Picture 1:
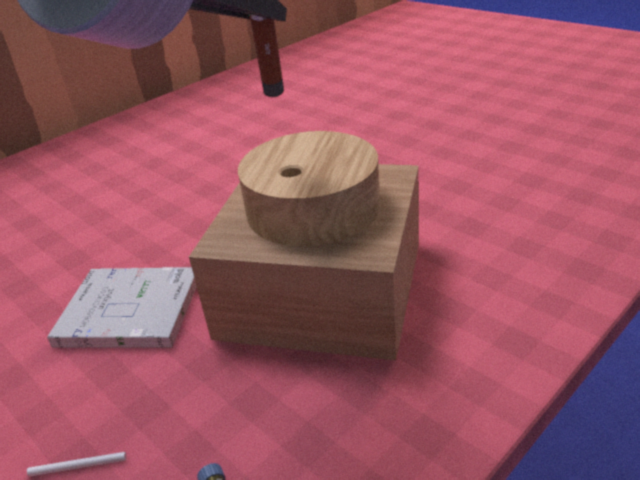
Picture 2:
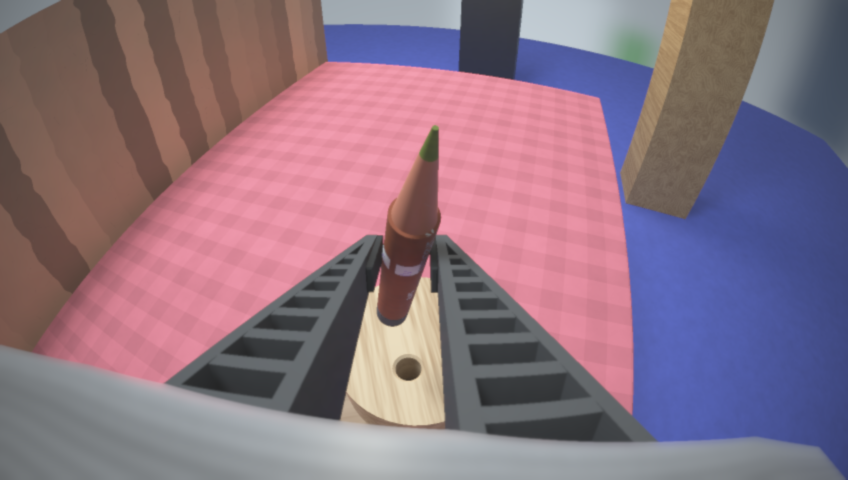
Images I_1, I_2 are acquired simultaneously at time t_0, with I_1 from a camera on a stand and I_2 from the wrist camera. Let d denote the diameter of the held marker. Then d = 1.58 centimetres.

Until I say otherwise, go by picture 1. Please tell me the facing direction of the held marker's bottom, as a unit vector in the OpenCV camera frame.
[0.07, 0.62, 0.78]

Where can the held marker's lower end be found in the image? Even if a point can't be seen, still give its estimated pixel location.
(273, 91)

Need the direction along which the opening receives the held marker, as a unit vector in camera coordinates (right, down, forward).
[0.09, 0.82, 0.57]

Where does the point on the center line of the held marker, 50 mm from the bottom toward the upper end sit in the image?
(264, 32)

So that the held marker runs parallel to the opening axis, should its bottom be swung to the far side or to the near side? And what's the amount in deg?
near side, 17°

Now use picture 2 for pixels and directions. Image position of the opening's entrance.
(408, 367)

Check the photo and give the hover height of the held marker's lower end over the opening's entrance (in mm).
65.2 mm

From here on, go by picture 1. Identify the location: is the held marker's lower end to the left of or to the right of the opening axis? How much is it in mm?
left, 4.5 mm

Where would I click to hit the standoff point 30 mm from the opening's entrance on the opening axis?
(286, 136)

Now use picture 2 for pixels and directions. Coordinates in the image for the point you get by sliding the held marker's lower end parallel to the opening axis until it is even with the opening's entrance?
(399, 366)

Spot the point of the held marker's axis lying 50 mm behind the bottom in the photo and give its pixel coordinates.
(401, 271)

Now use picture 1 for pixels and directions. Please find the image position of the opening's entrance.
(290, 170)

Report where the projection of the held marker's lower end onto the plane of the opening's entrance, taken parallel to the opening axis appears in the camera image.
(284, 169)

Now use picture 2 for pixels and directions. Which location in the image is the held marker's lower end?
(391, 312)

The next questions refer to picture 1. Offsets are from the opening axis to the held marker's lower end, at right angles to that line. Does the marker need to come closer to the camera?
Yes.

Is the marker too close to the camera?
No.
